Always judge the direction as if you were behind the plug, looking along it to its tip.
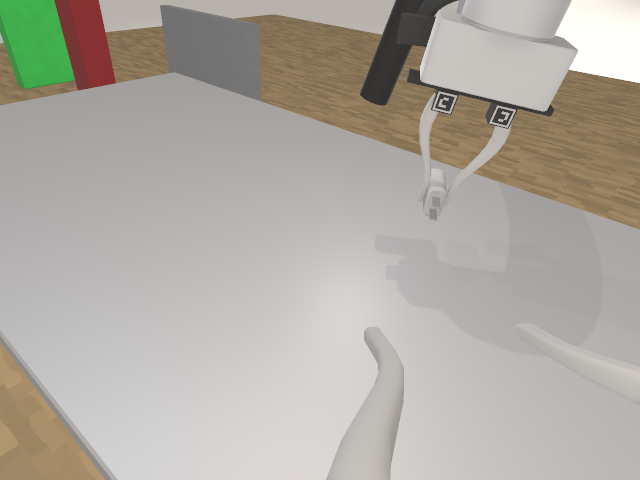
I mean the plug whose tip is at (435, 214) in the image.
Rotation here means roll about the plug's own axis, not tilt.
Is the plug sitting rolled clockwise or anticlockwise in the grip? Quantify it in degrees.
7° clockwise
